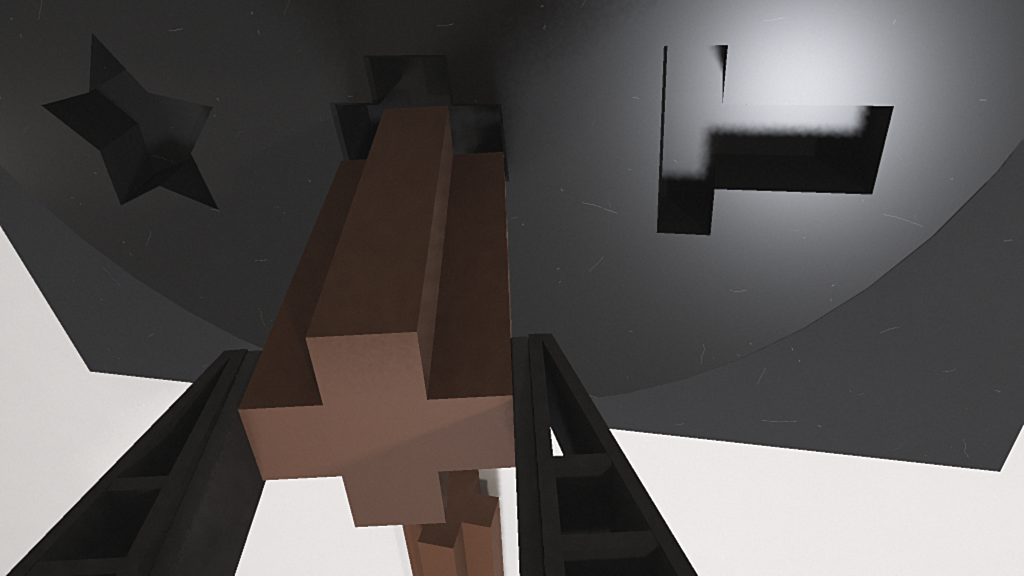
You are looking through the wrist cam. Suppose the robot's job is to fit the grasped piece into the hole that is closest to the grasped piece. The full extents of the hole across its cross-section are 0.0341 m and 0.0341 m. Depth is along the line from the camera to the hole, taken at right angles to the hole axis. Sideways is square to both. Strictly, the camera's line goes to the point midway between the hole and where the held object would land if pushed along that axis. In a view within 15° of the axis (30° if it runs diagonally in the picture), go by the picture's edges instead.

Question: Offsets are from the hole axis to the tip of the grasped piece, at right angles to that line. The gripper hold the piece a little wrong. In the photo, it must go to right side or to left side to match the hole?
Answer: Left side
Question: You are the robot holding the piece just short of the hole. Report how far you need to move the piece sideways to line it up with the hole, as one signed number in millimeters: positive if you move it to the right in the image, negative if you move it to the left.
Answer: -5.4 mm
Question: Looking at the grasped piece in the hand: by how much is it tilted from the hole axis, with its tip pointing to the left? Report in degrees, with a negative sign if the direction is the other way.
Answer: 9
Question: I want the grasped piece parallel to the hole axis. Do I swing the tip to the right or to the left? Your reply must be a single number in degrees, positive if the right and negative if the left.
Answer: 9
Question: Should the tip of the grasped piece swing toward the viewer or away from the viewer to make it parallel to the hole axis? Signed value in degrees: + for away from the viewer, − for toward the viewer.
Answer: -12
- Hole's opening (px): [419, 142]
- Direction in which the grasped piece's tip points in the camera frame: [-0.02, -0.56, 0.83]
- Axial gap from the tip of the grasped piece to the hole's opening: 10.3 mm
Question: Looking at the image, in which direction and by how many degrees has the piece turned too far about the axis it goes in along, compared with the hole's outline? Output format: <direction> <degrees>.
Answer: clockwise 2
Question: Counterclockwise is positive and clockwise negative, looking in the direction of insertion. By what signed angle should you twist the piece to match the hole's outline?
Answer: +2°
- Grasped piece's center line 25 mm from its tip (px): [414, 251]
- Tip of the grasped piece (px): [425, 184]
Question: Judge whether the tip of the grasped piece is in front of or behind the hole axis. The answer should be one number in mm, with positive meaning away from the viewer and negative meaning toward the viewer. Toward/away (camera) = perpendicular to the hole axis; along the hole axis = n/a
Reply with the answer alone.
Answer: 0.4
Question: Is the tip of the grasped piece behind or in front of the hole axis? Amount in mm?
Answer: 0.4 mm behind
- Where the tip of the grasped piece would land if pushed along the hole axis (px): [441, 158]
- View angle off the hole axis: 34 degrees
